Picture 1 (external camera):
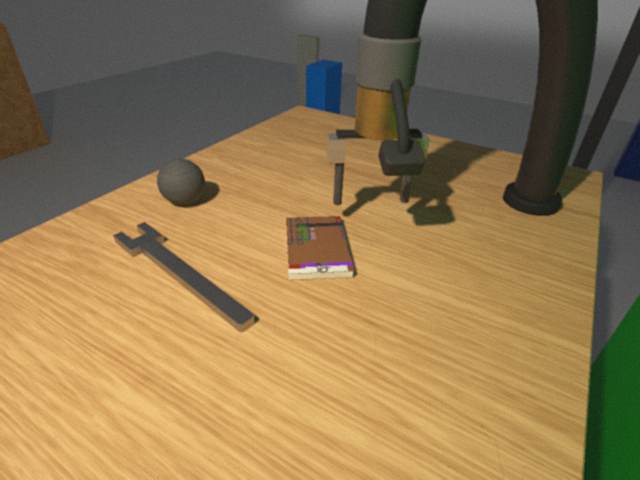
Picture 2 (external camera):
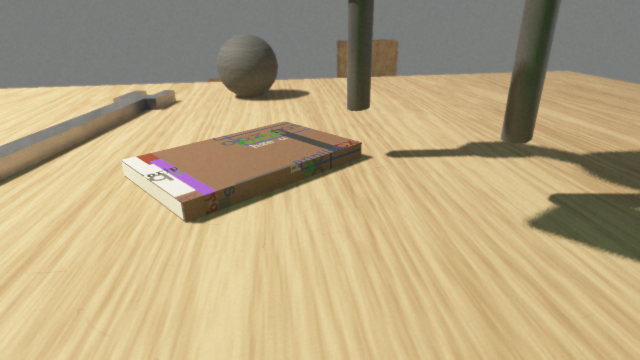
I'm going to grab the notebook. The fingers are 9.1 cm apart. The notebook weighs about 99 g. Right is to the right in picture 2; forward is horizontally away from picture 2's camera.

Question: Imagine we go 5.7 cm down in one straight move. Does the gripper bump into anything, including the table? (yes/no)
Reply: yes
